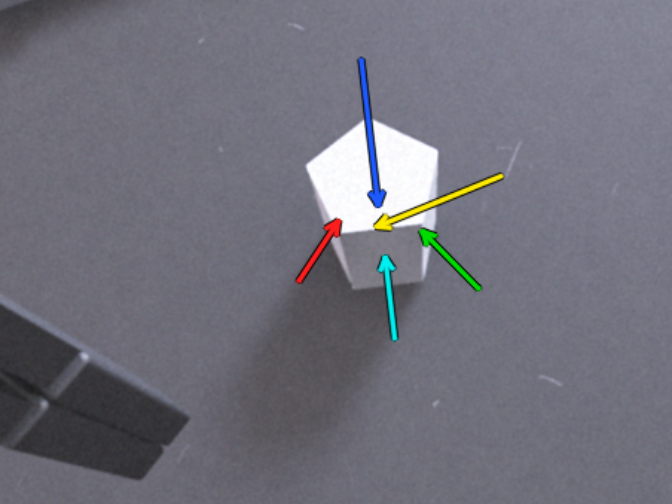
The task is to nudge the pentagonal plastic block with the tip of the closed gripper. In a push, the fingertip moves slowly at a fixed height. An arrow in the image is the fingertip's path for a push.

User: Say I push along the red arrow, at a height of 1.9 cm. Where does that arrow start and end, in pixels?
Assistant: From [299, 280] to [338, 221]

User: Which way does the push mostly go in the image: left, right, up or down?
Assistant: up

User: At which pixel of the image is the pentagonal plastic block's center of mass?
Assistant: [379, 212]

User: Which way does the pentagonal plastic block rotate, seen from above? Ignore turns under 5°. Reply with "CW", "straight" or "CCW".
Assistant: CW
